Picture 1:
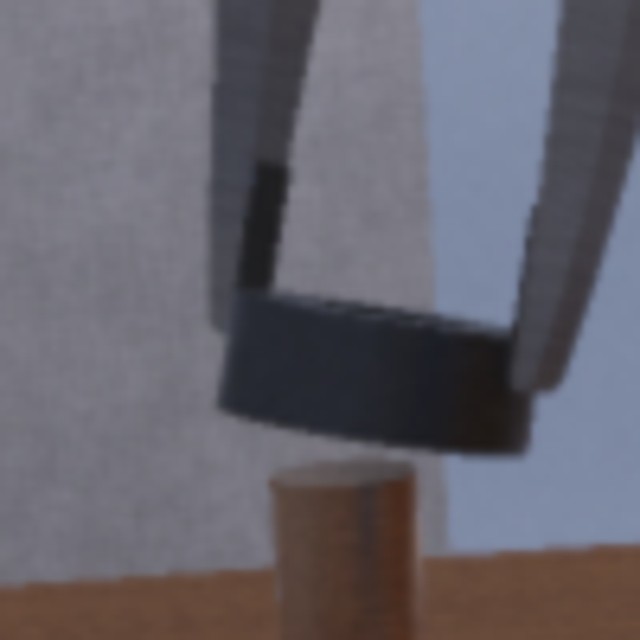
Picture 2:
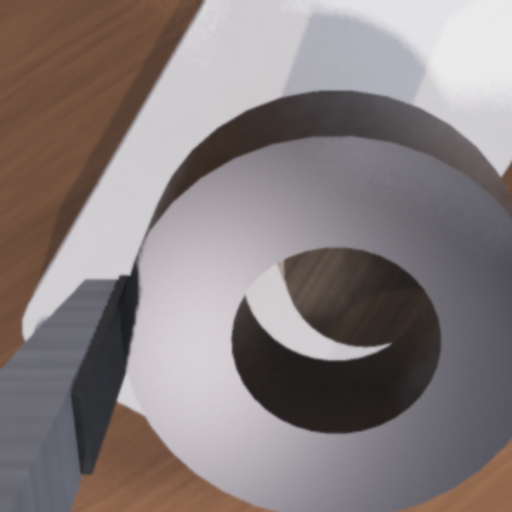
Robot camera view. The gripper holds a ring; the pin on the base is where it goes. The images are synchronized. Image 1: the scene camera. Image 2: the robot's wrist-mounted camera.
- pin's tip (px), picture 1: (344, 472)
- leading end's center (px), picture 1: (371, 431)
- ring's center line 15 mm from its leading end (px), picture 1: (386, 334)
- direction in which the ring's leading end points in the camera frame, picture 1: [-0.15, 0.99, -0.06]
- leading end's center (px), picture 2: (336, 277)
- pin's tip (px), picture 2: (369, 265)
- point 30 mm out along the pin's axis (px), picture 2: (414, 326)
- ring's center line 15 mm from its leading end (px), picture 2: (336, 331)
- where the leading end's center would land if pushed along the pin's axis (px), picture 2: (329, 266)
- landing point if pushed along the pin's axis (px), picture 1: (373, 474)
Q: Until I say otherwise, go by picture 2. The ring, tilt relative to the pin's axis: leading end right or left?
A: right
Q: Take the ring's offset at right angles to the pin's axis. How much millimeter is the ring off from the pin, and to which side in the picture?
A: 5.4 mm to the left
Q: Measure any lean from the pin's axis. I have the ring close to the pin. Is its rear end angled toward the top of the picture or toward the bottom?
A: Bottom
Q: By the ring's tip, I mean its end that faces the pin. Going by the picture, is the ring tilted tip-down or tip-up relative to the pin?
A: tip-up
